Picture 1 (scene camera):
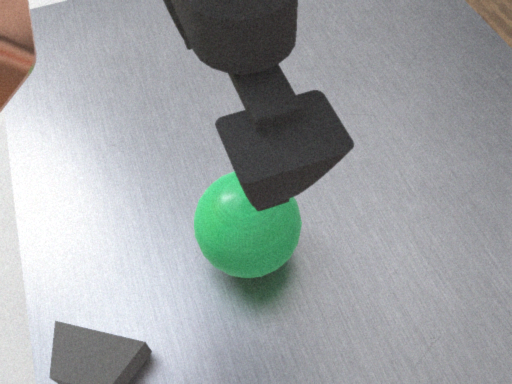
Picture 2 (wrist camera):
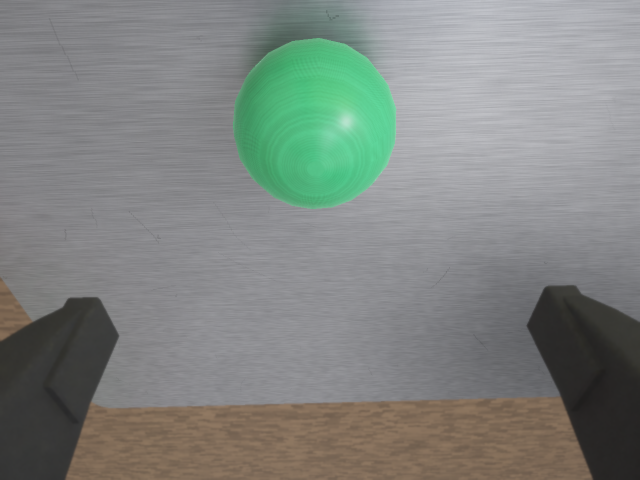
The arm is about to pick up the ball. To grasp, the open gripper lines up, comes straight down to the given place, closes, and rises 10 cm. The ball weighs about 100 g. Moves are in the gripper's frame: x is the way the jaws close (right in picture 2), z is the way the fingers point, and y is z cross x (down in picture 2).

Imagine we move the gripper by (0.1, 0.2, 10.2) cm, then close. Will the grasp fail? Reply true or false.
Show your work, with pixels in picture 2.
Open fingertips: (202, 130) and (435, 125)
Their height above the table: 3.6 cm
Way in: clear.
The fingers overlap it by 3.2 cm from their tips.
Width at the pads: 6.8 cm
Once gripped, the pads press on it about 10° from head-on.
Weight: about 100 g
Center of mass: (315, 127), 0.1 cm horizontally from the middle of where it's gripped
The pads can hold that.
Answer: false

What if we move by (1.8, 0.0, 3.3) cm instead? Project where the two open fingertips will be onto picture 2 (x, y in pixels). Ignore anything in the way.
(213, 227) and (549, 218)
